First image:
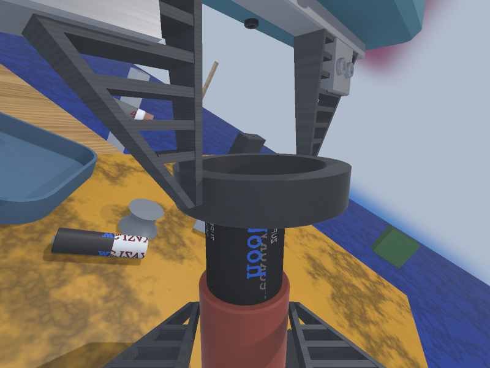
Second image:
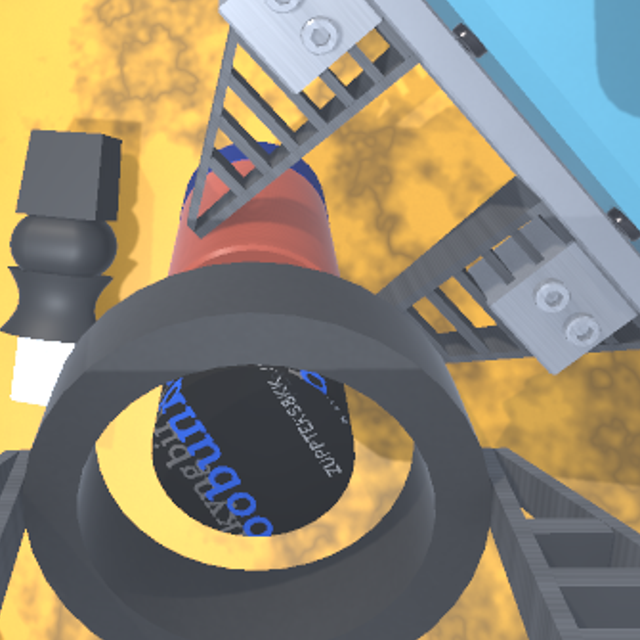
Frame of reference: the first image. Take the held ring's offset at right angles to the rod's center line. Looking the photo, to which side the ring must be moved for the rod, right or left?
Left
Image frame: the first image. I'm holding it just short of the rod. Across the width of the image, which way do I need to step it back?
To the left.
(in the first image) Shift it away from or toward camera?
Away
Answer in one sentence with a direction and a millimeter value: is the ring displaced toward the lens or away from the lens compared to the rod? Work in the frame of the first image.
It is displaced 3.6 mm toward the lens.
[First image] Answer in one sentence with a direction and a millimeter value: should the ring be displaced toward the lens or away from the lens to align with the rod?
It should be displaced 3.6 mm away from the lens.
